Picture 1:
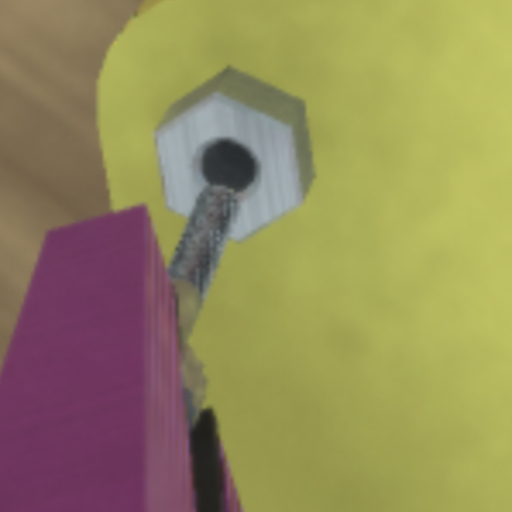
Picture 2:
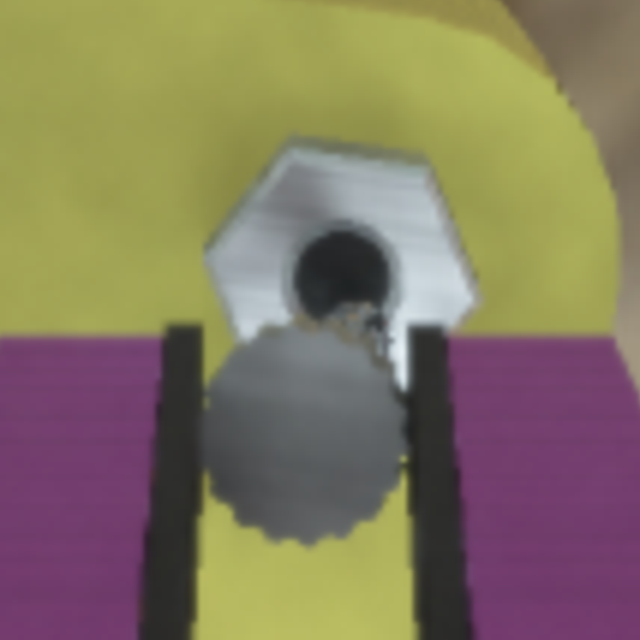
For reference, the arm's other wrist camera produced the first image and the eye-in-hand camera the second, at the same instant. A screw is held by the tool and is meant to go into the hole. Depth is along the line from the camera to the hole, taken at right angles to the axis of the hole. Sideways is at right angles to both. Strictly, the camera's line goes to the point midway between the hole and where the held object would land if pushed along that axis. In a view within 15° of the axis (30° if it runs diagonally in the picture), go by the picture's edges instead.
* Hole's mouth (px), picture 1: (226, 170)
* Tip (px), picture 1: (219, 202)
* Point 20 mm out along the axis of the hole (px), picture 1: (154, 311)
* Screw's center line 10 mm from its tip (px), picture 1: (184, 288)
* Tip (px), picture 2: (356, 338)
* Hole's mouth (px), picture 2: (342, 282)
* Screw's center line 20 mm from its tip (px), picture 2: (306, 427)
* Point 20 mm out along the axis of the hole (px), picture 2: (348, 375)
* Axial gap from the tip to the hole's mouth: 6.4 mm
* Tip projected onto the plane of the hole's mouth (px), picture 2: (354, 310)
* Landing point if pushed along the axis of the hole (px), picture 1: (239, 161)
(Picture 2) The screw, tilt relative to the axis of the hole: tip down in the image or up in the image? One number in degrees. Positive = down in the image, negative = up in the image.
2
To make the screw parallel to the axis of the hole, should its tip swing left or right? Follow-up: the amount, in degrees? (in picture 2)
Left, 6°
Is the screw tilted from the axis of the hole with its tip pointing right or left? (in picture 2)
Right
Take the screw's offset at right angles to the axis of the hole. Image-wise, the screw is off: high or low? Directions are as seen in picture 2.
Low
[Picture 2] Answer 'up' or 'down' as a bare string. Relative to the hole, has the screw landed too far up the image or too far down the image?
down
